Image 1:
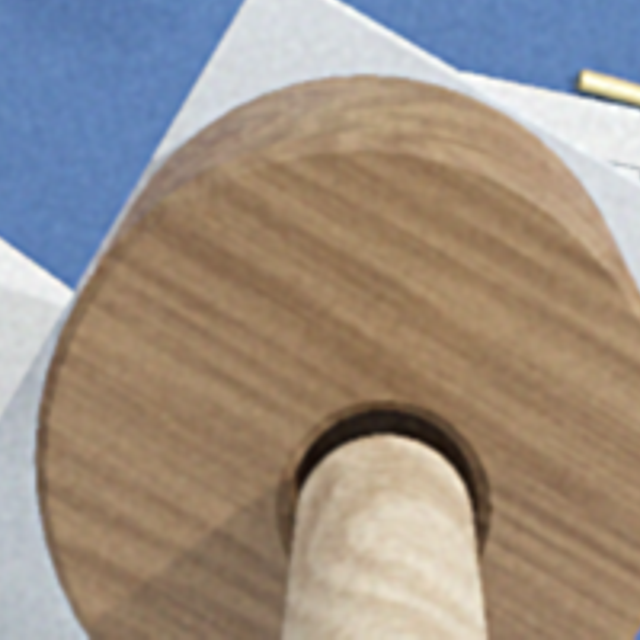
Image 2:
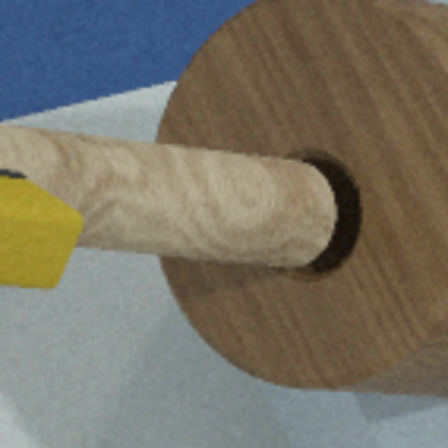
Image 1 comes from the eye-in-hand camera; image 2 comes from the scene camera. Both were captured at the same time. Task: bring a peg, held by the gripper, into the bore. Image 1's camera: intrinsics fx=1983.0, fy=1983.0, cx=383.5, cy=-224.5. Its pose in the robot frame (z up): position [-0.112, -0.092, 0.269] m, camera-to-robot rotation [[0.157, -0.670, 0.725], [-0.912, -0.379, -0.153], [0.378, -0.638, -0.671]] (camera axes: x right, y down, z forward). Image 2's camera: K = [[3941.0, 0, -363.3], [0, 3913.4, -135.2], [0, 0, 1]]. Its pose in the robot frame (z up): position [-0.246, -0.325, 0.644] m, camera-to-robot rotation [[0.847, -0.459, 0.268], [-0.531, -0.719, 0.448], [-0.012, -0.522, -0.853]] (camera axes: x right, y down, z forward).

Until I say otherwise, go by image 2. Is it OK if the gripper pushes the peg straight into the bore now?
Yes. It's lined up and straight, so push it straight in.
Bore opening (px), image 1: [383, 508]
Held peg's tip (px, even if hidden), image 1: [383, 517]
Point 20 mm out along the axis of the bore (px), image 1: [383, 594]
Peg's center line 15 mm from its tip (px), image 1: [383, 581]
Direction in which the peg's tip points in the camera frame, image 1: [0.00, 0.00, 1.00]
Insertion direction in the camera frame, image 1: [0.00, 0.00, 1.00]
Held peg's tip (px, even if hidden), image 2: [298, 214]
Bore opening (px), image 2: [306, 215]
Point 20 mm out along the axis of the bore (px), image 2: [228, 207]
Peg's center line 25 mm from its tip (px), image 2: [199, 203]
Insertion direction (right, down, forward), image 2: [0.70, 0.13, 0.70]
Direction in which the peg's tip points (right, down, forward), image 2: [0.70, 0.13, 0.70]
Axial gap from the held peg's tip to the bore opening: 2.3 mm
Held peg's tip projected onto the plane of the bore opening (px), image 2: [306, 215]
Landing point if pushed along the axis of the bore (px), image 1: [383, 508]

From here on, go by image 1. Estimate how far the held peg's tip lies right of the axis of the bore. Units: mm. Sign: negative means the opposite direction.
0.0
